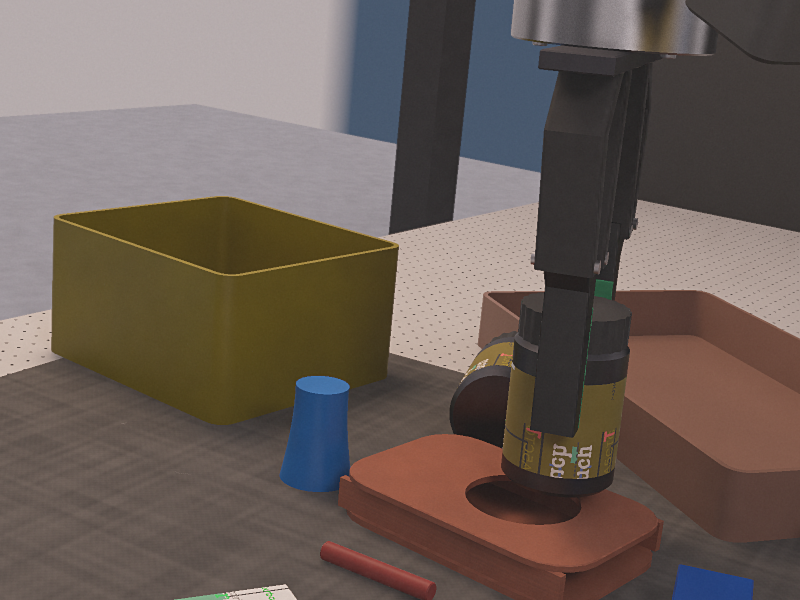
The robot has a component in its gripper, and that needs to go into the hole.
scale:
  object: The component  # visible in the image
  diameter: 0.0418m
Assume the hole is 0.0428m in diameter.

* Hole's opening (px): (523, 498)
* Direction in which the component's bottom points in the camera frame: [-0.08, 0.96, 0.26]
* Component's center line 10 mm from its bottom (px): (559, 451)
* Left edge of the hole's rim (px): (465, 490)
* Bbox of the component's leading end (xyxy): [505, 457, 606, 497]
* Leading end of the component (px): (556, 476)

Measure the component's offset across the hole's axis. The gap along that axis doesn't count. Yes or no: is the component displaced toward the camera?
No
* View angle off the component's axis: 68°
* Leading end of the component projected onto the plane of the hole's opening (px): (554, 491)
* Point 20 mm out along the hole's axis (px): (529, 448)
